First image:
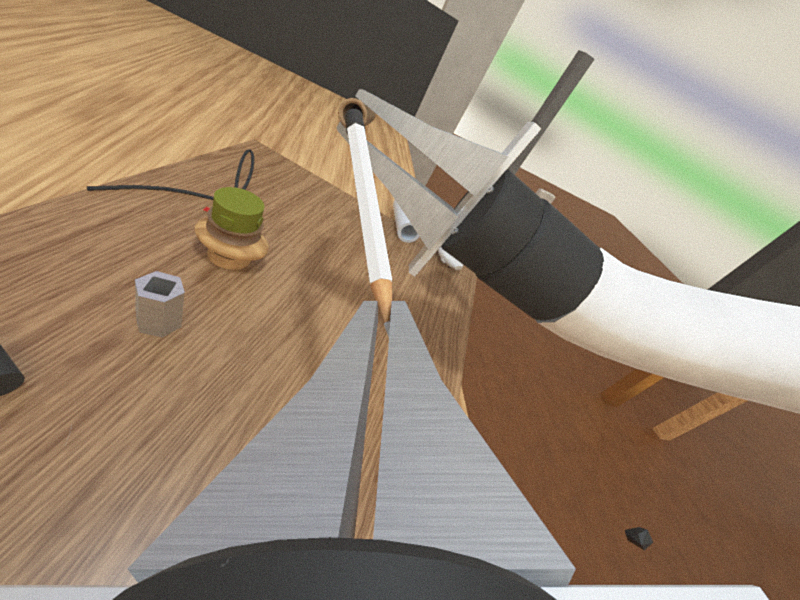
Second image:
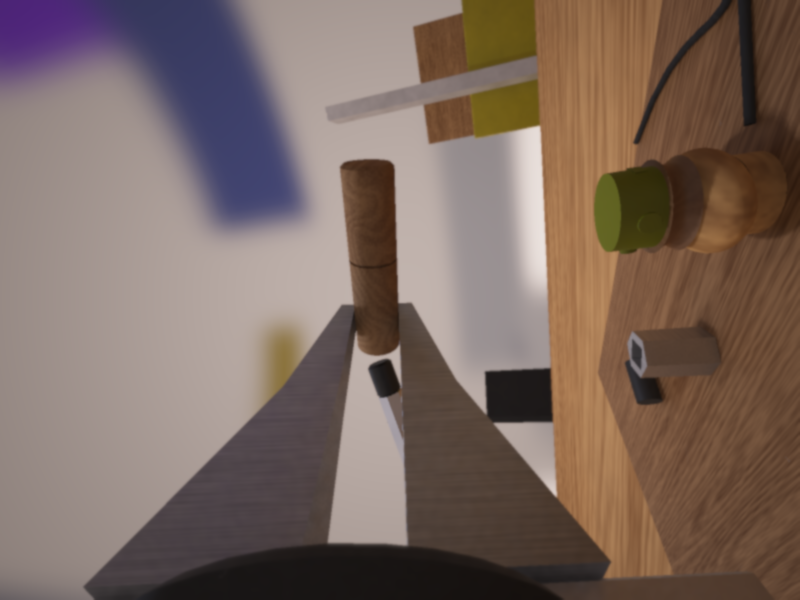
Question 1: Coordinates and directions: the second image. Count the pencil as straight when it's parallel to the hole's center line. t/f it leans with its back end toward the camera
true

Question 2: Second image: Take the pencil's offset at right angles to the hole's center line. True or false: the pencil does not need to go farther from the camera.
False

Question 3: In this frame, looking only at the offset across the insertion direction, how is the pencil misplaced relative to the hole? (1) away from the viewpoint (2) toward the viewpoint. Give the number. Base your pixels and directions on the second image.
2

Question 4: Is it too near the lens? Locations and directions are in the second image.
Yes

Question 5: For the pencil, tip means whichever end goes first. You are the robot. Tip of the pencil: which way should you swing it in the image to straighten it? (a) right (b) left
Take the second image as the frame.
a

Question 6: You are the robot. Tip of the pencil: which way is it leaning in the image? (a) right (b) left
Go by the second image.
b
